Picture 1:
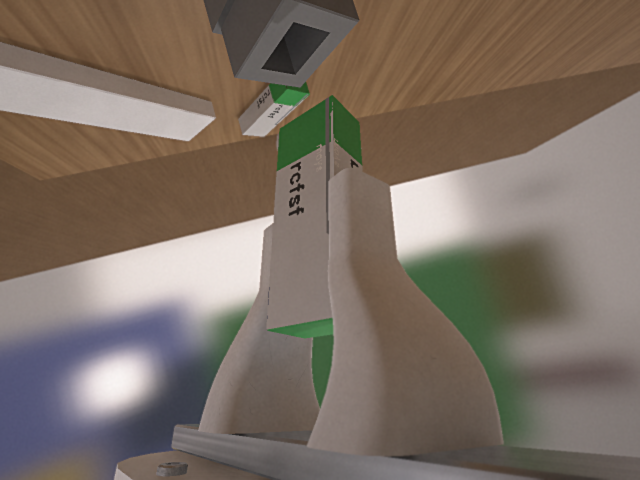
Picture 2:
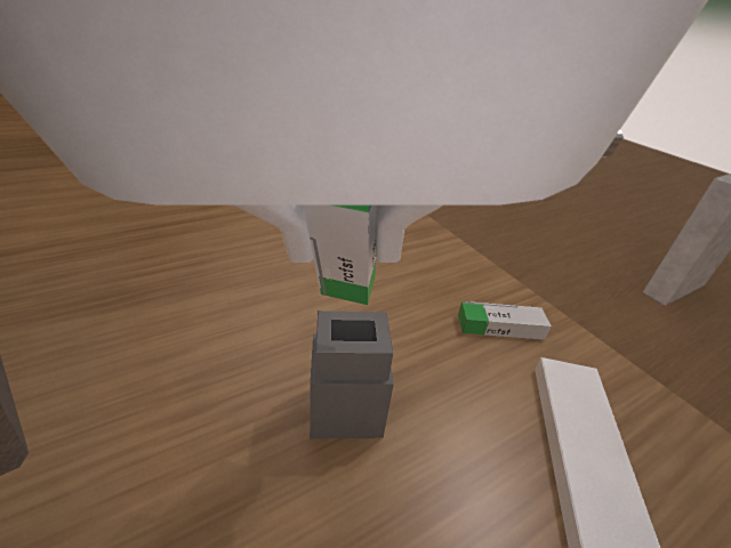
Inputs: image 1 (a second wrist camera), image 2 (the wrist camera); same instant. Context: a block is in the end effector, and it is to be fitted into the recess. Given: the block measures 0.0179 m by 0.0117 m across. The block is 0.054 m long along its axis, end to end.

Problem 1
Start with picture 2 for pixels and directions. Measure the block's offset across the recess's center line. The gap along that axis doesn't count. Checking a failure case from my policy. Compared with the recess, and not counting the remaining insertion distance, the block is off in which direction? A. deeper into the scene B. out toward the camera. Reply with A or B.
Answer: B

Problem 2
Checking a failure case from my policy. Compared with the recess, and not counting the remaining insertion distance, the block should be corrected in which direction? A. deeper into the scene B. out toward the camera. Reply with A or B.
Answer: A

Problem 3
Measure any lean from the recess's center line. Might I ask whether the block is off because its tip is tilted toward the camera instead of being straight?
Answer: No

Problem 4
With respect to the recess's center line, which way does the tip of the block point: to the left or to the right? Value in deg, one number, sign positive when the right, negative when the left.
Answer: 4

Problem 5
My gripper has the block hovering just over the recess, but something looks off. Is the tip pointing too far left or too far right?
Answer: Too far right.

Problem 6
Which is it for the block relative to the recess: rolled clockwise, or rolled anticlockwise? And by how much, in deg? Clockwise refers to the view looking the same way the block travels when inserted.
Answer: 17 degrees clockwise

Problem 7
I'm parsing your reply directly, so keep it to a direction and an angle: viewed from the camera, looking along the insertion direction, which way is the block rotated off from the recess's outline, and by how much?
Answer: clockwise 17°

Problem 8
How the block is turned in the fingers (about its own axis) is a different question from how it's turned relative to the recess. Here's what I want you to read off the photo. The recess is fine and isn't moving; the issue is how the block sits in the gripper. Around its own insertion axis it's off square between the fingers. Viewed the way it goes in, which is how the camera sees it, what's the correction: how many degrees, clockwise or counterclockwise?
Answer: 14 degrees counterclockwise

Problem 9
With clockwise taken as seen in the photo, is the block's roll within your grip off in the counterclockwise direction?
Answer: No
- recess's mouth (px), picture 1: (294,51)
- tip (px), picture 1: (319,124)
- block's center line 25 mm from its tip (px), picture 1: (318,205)
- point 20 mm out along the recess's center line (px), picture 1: (313,114)
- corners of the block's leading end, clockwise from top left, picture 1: (279,128), (332,93), (359,121), (308,150)
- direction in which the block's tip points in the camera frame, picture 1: [0.00, -0.90, 0.43]
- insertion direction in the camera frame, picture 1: [-0.28, -0.95, 0.11]
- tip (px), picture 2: (348,286)
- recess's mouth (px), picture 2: (353,330)
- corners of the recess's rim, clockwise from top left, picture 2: (331,319), (374,320), (377,341), (331,340)
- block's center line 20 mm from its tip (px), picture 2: (346,258)
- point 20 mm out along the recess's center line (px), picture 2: (357,293)
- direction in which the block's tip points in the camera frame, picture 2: [0.00, 0.50, 0.87]
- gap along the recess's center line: 25 mm
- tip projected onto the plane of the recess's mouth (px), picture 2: (344,335)
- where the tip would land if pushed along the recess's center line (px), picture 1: (293,40)

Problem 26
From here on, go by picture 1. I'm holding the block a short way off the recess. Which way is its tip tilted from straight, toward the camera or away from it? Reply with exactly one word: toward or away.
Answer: away

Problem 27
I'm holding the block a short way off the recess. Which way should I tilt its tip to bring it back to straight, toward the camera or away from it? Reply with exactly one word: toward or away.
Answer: toward
